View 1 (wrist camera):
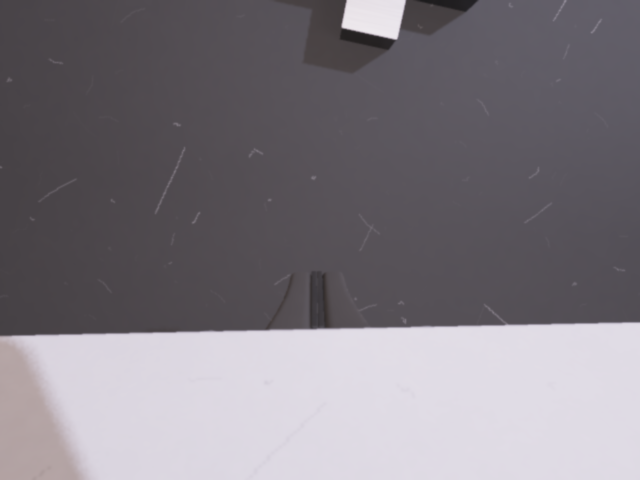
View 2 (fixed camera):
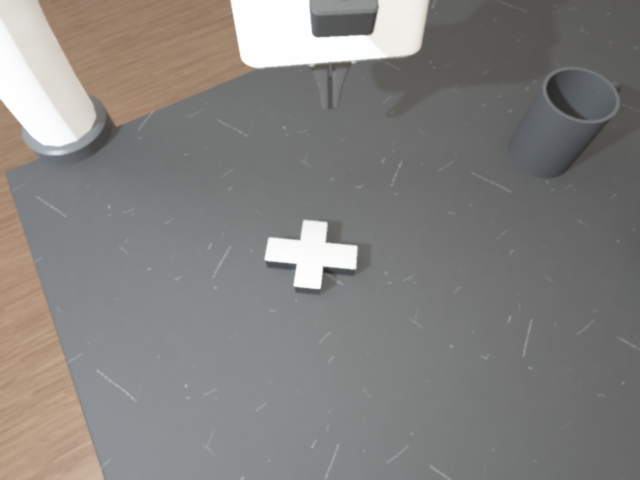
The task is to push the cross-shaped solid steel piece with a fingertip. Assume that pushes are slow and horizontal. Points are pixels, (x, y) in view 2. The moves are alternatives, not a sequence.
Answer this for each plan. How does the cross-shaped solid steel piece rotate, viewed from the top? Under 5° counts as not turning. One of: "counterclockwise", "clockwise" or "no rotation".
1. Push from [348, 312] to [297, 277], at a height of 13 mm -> clockwise
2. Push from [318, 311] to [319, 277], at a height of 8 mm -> counterclockwise
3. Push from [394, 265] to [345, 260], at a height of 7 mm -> no rotation
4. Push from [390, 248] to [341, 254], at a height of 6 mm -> no rotation
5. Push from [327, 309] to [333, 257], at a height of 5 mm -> counterclockwise
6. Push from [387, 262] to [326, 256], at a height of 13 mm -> no rotation
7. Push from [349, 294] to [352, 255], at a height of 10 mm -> counterclockwise
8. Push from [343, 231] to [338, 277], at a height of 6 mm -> clockwise
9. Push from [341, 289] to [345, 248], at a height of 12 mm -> counterclockwise
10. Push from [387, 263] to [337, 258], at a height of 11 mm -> no rotation
